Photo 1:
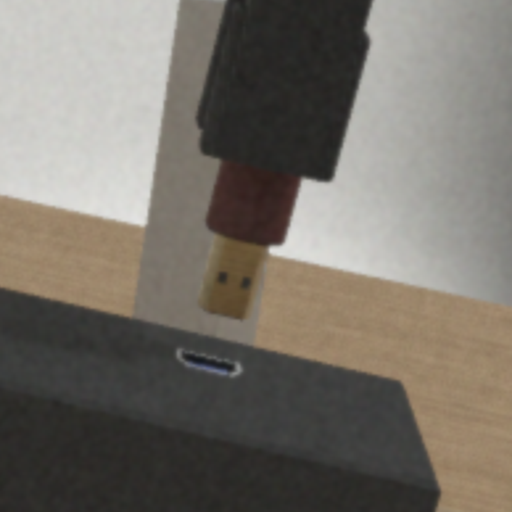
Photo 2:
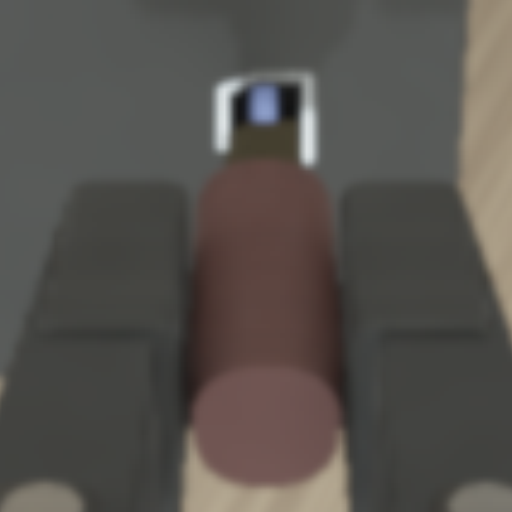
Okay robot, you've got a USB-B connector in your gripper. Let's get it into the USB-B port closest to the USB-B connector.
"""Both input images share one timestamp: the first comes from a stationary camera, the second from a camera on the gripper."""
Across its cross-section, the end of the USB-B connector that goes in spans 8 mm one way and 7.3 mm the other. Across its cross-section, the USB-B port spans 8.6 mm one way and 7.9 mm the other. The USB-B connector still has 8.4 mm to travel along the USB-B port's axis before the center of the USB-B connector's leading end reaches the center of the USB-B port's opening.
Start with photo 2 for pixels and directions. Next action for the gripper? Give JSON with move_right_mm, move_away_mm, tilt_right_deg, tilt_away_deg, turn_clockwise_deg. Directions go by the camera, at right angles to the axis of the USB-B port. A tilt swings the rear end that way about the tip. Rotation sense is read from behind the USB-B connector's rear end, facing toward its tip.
{"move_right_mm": 0.2, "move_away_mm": -0.2, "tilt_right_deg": 0, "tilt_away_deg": 0, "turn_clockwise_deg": 0}
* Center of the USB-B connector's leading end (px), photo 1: (223, 311)
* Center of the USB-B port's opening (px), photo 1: (208, 363)
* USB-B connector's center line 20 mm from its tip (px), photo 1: (257, 183)
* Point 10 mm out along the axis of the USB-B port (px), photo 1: (225, 300)
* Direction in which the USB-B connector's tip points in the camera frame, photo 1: [-0.20, 0.94, 0.28]
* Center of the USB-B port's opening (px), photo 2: (265, 118)
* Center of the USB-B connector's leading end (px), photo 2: (263, 157)
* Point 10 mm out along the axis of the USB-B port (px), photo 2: (265, 163)
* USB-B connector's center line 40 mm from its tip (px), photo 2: (266, 396)
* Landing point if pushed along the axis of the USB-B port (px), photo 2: (263, 120)
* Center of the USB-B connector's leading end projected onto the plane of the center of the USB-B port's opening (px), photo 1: (209, 364)
